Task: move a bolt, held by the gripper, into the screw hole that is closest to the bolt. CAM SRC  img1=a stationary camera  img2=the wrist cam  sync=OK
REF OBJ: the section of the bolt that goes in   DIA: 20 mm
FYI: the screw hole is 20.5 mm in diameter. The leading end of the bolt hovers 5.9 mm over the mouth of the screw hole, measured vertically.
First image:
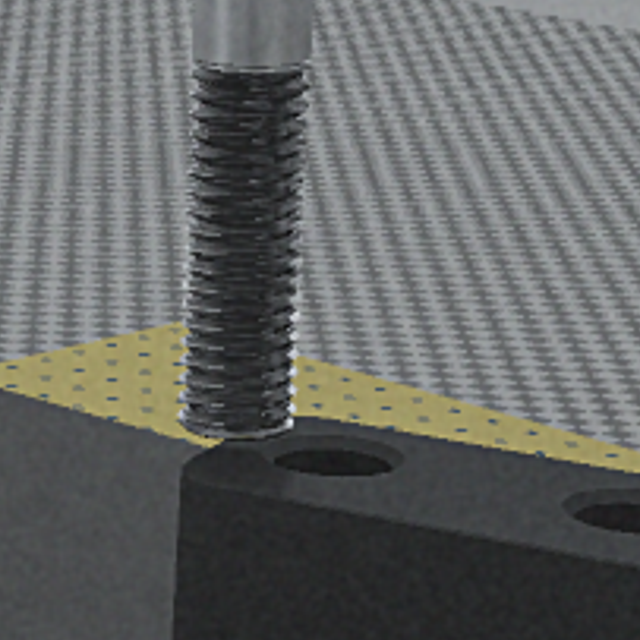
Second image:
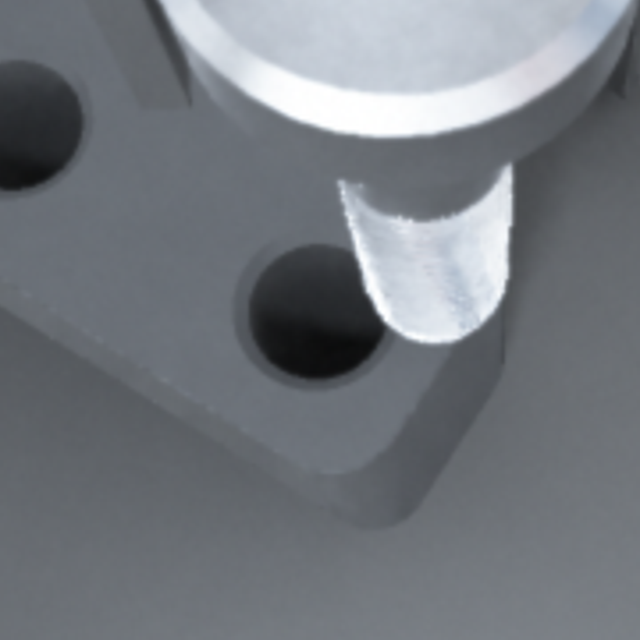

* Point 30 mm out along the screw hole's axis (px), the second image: (290, 252)
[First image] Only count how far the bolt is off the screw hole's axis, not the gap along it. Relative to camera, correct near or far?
Far
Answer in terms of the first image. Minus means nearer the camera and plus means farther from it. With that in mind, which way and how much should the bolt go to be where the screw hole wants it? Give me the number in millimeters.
+6 mm
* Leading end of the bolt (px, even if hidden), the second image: (435, 276)
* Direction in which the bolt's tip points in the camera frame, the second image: [-0.01, 0.16, 0.99]
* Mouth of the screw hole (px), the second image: (316, 308)
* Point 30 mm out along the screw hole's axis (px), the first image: (346, 284)
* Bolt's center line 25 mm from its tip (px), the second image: (430, 228)
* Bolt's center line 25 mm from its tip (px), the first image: (242, 281)
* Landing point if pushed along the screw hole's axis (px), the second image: (437, 286)
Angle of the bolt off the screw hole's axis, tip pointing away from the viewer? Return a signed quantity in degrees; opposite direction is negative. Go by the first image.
-1
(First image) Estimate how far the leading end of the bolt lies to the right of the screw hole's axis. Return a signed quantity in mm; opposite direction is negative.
-17
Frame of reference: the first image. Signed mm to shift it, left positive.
-17 mm
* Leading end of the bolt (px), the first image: (236, 426)
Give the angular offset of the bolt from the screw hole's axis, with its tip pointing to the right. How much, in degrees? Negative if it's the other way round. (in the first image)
1
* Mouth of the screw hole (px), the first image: (333, 455)
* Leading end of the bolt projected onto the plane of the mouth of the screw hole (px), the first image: (234, 459)
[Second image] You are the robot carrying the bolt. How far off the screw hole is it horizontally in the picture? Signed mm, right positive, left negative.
+17 mm
